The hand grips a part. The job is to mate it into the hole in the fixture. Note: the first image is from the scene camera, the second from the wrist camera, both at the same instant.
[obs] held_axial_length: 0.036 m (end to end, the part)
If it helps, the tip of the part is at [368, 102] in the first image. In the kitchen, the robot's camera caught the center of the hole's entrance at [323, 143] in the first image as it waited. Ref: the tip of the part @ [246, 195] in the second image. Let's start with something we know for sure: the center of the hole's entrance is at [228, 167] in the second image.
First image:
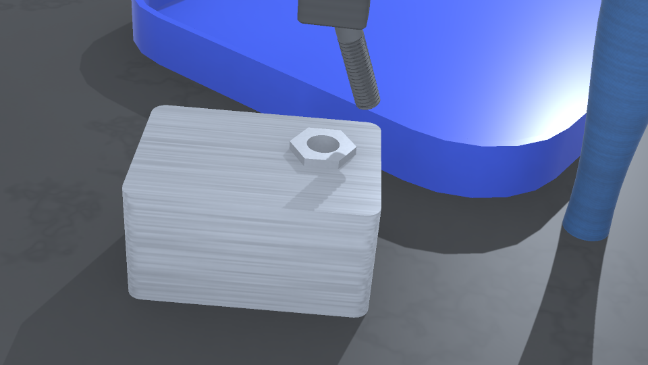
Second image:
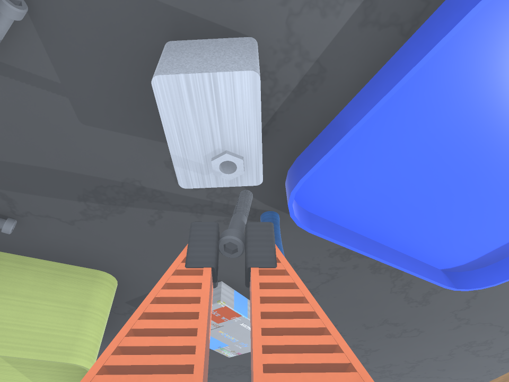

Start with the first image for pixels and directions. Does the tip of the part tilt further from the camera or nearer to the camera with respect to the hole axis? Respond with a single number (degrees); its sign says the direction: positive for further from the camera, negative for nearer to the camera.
9

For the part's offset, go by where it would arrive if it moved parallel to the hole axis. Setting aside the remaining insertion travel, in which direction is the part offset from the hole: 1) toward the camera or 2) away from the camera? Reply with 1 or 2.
2

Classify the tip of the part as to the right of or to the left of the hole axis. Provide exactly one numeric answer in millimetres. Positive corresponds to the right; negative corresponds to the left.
9.3

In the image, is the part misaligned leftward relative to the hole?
No

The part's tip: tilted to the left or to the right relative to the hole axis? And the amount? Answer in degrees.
right, 17 degrees

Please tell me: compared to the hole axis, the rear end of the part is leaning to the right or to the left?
left
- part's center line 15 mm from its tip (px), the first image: [354, 49]
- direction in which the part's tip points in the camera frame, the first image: [0.24, 0.72, 0.65]
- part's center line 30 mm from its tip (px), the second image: [234, 236]
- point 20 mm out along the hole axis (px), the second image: [226, 202]
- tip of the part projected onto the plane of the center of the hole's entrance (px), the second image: [246, 182]
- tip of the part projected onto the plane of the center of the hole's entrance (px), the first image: [365, 131]

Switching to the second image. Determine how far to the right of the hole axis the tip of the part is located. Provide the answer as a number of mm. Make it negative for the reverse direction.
7.9

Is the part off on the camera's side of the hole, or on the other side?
the other side

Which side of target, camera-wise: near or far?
Far.
